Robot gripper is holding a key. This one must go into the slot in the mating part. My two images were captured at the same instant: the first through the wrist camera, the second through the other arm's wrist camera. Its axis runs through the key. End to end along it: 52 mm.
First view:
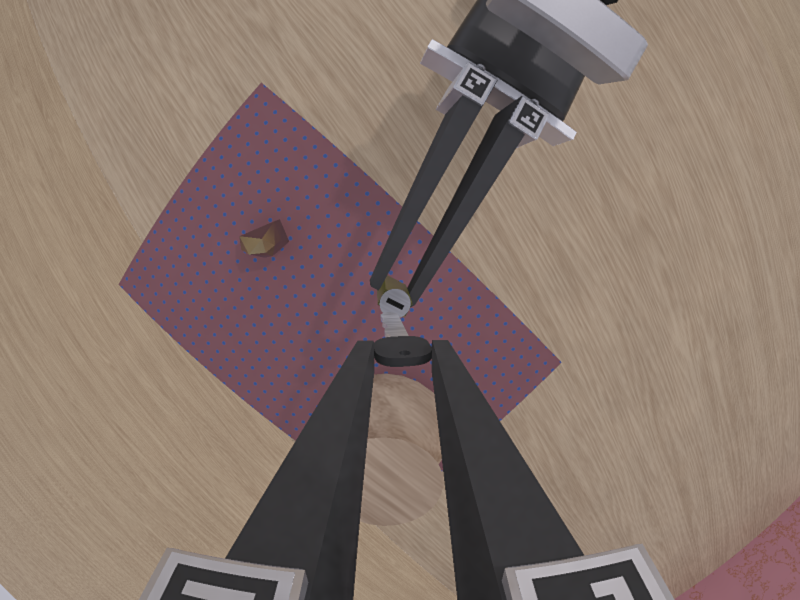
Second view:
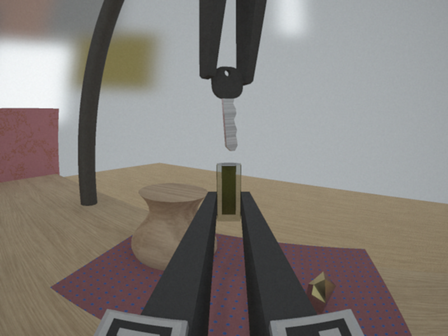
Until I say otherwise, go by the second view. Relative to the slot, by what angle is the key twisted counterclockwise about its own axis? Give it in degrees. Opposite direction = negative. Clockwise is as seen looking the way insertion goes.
29
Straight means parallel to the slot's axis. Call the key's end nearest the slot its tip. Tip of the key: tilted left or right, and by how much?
Right by 4°
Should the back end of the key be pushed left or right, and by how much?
Right, 4°
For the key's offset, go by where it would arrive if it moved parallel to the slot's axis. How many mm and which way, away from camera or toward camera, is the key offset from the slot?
4.2 mm away from the camera.
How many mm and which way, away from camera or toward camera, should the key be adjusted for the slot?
4.2 mm toward the camera.
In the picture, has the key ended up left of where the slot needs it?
No
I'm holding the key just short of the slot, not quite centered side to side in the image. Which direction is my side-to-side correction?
Leftward.
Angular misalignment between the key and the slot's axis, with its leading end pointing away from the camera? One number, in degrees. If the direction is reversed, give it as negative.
2
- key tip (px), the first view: x=387, y=314
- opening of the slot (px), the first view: x=395, y=303
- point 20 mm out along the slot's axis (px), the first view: x=397, y=317
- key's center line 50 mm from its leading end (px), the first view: x=406, y=360
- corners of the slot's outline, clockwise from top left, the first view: x=388, y=297, x=404, y=305, x=401, y=310, x=385, y=302
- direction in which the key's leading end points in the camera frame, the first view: [-0.17, -0.27, 0.95]
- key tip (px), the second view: x=232, y=150
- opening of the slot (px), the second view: x=228, y=164
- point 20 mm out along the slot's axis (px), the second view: x=228, y=130
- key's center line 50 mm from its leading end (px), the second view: x=226, y=69
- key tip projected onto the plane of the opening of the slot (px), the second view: x=232, y=163
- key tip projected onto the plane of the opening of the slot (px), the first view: x=386, y=309
